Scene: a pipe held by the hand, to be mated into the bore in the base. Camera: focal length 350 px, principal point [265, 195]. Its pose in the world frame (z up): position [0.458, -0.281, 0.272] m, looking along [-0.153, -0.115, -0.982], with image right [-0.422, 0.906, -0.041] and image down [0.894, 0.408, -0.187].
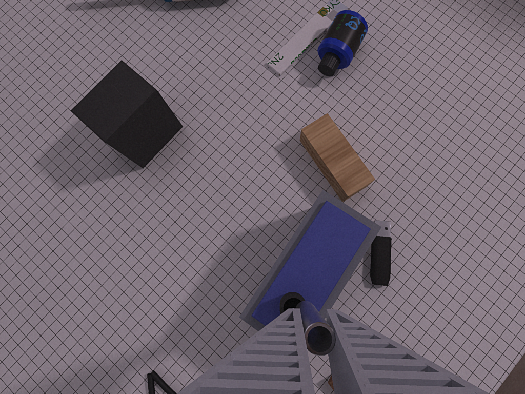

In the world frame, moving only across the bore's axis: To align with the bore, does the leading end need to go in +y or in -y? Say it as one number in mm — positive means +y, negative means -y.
-5

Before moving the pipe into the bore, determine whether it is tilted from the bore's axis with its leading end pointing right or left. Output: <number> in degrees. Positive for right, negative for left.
0

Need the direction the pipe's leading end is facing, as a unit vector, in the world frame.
[0.00, 0.00, -1.00]

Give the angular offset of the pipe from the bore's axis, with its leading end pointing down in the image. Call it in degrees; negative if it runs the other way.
0

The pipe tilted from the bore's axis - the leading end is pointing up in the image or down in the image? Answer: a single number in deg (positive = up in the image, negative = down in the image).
0

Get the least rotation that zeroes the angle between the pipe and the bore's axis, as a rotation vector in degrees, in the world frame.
[0, 0, 0]

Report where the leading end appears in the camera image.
[305, 311]

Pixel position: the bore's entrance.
[293, 308]

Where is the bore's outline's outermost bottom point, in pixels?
[293, 319]

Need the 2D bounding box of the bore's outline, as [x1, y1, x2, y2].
[283, 297, 304, 319]

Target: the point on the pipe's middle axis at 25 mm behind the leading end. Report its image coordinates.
[309, 319]

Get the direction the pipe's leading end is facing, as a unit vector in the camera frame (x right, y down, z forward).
[0.04, 0.19, 0.98]

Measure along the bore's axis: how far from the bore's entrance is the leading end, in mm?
Can't tell exactly from nearly end-on: about 0 to 14 mm. A side view would settle it.

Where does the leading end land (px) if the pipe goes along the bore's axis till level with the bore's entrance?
[304, 309]

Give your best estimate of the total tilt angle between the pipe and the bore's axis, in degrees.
0
